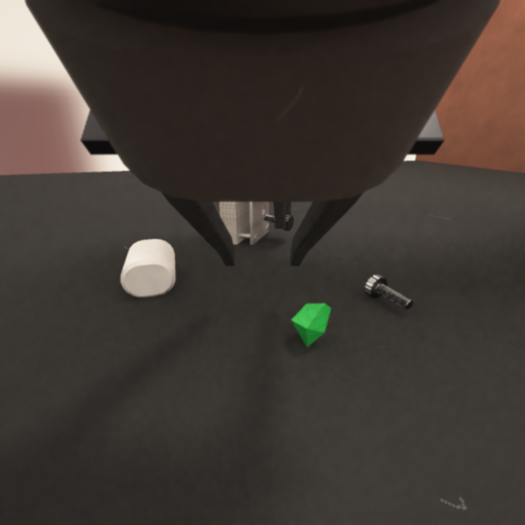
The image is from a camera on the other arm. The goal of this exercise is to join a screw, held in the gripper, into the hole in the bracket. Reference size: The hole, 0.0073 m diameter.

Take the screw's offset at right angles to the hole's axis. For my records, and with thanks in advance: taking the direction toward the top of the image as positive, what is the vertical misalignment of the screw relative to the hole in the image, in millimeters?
-7 mm

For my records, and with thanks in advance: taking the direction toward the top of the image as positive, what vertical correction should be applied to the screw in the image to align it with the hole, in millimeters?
+7 mm

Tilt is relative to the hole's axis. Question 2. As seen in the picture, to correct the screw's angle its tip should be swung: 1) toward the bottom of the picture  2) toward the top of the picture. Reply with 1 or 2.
1

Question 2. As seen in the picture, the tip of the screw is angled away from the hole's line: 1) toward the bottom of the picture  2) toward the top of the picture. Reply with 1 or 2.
2
